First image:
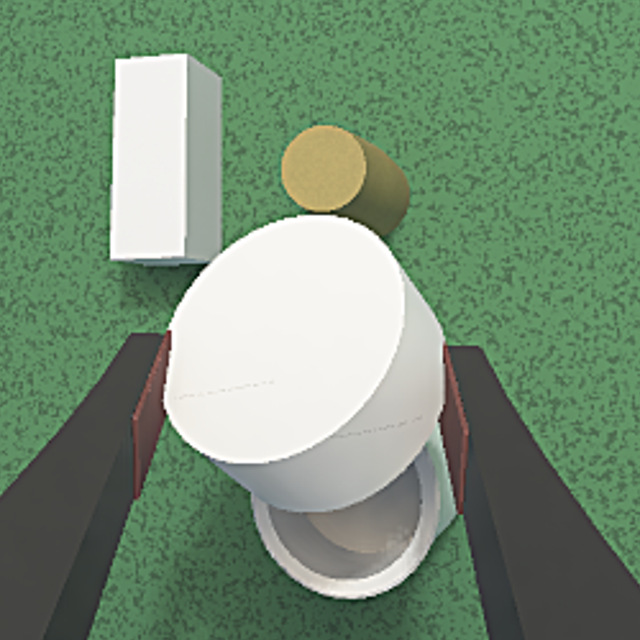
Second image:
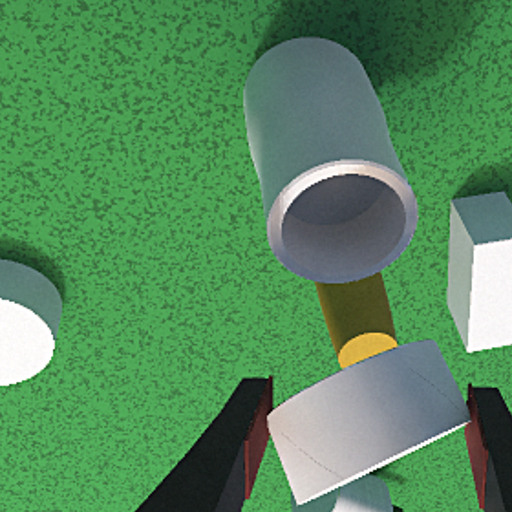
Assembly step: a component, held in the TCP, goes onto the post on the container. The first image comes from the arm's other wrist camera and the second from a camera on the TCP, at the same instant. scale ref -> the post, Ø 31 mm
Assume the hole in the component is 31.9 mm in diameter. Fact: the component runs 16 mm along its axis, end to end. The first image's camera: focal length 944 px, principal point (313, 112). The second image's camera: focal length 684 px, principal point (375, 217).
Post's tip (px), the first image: (342, 494)
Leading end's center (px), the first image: (329, 384)
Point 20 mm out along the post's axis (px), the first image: (311, 520)
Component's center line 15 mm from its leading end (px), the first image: (280, 332)
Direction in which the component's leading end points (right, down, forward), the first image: [0.43, 0.64, 0.64]
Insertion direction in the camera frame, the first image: [0.24, 0.20, 0.95]
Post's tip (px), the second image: (344, 227)
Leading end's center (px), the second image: (352, 380)
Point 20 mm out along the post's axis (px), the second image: (363, 294)
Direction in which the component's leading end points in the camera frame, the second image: [-0.41, -0.85, 0.33]
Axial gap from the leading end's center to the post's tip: 23.4 mm
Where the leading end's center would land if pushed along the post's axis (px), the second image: (332, 296)
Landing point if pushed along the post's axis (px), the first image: (362, 374)
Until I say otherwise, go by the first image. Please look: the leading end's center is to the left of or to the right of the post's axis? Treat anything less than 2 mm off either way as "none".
Right
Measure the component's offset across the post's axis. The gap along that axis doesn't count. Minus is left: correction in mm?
-3.5 mm
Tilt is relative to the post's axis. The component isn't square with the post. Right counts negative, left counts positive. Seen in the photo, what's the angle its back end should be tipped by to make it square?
-14°
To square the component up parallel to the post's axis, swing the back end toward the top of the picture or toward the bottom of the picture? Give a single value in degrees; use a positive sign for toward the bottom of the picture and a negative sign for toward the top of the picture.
29
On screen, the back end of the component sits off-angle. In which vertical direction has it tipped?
Up
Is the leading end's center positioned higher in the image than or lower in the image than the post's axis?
Higher
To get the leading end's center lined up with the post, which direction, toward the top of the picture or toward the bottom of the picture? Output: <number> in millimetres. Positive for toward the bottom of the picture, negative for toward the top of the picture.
18.4
